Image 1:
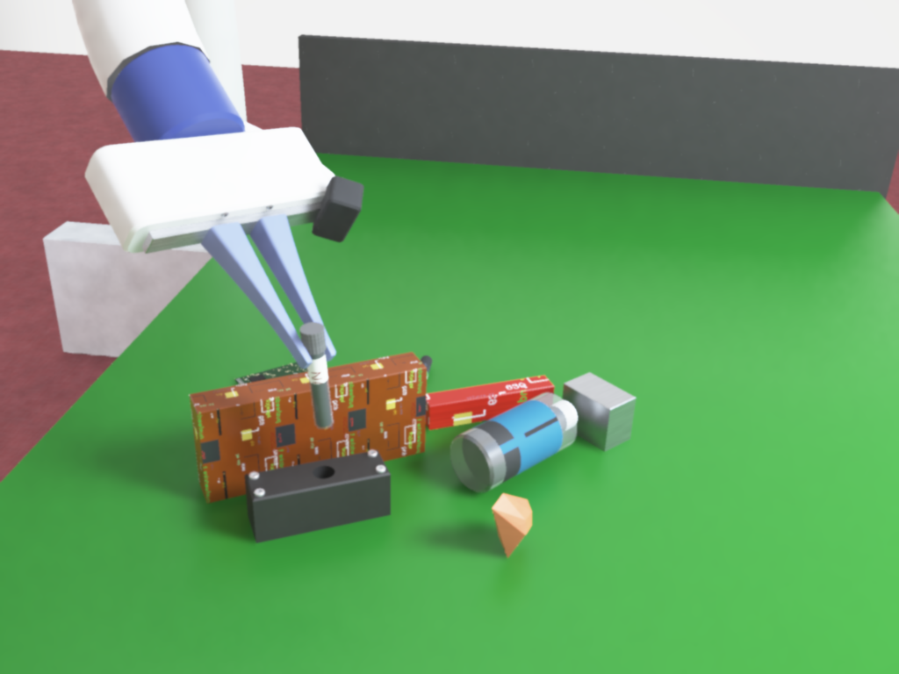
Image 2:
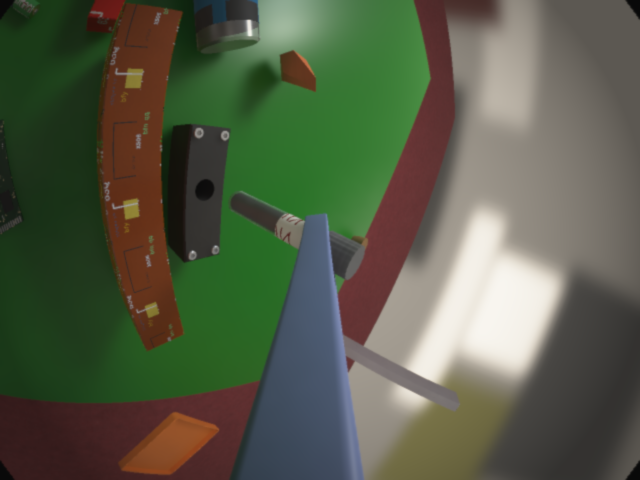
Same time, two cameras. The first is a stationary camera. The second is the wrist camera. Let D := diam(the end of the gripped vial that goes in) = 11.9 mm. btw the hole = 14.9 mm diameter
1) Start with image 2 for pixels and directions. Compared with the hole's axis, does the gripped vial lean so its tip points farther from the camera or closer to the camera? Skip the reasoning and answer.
closer
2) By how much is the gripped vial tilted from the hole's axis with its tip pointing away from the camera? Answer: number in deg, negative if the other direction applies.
-5
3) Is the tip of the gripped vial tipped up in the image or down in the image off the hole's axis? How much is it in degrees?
up, 3°
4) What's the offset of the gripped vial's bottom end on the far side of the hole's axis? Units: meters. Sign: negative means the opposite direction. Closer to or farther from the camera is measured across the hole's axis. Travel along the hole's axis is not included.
-0.0005
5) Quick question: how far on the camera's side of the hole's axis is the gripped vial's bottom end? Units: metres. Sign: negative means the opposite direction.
0.0005
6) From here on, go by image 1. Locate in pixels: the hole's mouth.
(323, 472)
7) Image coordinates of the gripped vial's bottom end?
(324, 424)
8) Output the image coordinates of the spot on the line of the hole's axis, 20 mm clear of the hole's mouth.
(322, 447)
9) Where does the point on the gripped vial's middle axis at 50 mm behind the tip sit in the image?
(316, 360)
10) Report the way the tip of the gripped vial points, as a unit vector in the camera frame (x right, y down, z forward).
[0.03, 0.85, 0.53]
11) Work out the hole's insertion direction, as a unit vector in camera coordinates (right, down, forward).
[-0.03, 0.89, 0.46]
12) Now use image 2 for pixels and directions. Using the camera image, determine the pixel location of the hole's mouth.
(204, 190)
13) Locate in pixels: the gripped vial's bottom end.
(236, 200)
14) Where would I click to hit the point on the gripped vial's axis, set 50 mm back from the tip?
(307, 238)
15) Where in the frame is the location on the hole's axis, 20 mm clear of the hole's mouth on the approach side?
(219, 196)
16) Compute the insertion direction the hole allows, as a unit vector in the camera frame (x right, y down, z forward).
[-0.79, -0.34, 0.51]
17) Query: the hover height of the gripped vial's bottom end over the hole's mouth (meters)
0.0379 m
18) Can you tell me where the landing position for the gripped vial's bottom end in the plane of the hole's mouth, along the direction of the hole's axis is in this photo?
(205, 188)
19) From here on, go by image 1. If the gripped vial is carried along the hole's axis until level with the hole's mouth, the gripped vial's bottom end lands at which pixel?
(325, 471)
